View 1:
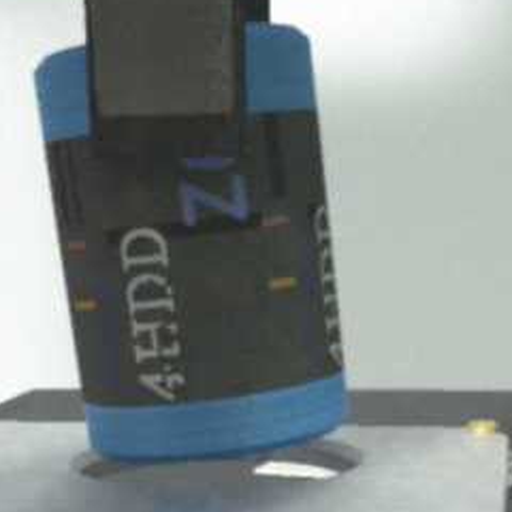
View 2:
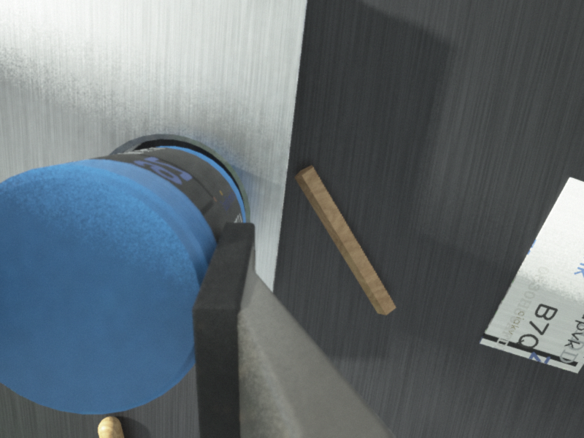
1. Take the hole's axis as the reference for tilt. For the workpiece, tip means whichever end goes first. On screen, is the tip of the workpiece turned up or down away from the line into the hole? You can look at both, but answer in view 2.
down
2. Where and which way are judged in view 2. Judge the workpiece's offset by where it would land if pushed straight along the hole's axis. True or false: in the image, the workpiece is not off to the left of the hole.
True
